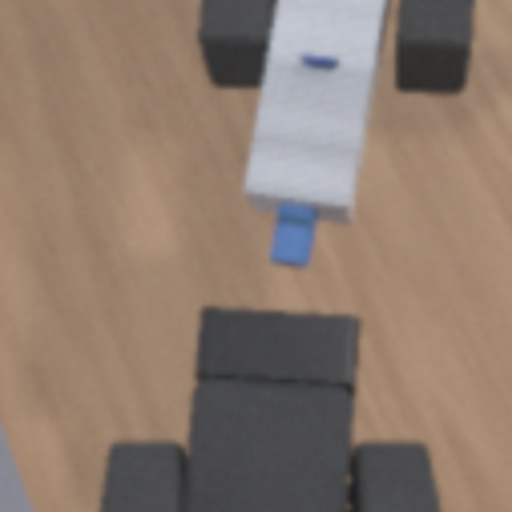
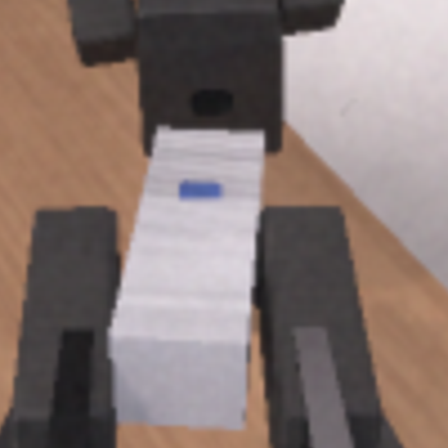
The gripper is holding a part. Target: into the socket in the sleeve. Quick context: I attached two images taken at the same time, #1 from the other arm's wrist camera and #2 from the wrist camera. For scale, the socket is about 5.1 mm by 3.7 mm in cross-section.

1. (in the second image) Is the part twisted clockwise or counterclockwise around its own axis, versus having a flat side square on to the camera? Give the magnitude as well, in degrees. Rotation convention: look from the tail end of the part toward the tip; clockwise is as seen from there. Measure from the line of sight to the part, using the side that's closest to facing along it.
Hard to tell from this view: somewhere between 6.0° clockwise and 28.0° counterclockwise. A closer look or another angle would help.
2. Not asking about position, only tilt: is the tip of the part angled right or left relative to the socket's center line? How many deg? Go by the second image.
right, 5.6°
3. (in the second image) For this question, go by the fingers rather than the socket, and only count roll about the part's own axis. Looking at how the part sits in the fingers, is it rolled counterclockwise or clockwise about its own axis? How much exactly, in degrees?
Hard to tell from this view: somewhere between 20.0° clockwise and 14.0° counterclockwise. I'd look again from closer, or from another side.
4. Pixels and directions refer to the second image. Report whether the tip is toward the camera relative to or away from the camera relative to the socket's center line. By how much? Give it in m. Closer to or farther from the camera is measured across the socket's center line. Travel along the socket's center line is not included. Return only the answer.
toward, 0.0002 m
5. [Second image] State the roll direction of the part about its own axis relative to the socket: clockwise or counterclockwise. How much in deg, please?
Hard to tell from this view: probably between 21.0° clockwise and 13.0° counterclockwise. A closer look or another angle would help.
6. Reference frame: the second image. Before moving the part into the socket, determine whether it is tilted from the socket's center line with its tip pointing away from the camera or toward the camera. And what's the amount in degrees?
away, 9.5°
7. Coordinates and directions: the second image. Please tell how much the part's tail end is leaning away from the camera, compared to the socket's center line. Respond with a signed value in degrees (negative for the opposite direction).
-9.5
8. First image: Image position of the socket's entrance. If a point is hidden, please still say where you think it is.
(283, 332)
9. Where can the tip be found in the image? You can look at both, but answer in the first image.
(289, 264)
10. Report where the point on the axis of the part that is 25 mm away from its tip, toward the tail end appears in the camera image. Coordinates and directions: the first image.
(328, 45)
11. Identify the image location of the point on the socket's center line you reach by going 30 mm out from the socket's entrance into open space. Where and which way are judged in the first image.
(304, 84)
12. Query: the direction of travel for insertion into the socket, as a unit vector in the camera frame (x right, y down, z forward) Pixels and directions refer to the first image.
[-0.09, 0.98, -0.16]
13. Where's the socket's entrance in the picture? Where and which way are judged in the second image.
(211, 102)
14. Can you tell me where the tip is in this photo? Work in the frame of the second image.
(214, 141)
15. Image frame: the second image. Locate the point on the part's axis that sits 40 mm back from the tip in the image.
(183, 347)
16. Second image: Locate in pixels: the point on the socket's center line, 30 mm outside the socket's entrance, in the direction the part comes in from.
(223, 270)
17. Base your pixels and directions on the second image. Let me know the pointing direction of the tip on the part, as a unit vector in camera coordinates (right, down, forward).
[0.09, -0.53, 0.84]
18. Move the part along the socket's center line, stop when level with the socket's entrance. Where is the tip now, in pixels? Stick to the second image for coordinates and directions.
(211, 101)
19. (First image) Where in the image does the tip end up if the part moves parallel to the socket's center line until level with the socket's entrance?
(283, 332)
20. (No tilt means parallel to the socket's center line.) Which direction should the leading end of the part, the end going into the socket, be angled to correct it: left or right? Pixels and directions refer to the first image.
right
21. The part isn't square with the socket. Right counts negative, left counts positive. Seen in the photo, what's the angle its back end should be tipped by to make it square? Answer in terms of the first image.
5.3°
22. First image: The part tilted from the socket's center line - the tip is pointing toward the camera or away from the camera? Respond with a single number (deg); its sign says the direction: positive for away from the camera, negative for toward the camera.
9.6
